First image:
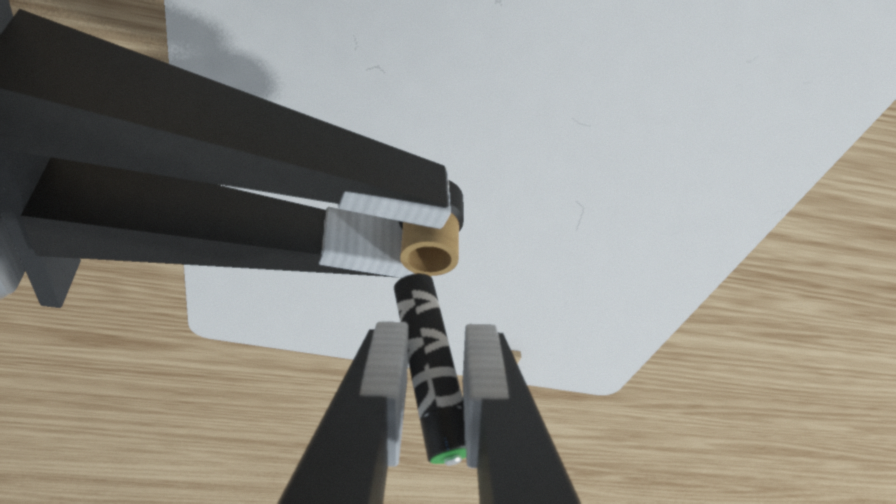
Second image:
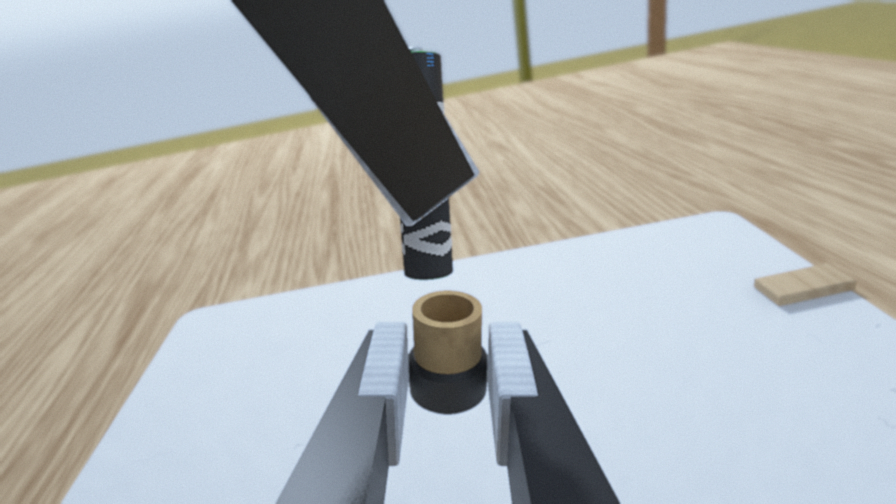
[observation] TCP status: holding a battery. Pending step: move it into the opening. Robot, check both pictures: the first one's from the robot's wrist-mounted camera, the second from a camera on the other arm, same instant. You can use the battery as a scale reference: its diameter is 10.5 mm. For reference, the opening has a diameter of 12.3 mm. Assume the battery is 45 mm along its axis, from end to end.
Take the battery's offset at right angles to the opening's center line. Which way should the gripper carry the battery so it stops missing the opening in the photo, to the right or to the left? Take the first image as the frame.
It should carry it to the right.
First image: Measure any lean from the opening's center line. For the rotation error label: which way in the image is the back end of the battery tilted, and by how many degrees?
Right, 14°
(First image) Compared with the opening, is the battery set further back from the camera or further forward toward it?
Further forward
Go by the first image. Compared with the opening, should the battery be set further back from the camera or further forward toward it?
Further back
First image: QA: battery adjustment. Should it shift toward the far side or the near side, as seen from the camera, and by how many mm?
Far side, 5 mm
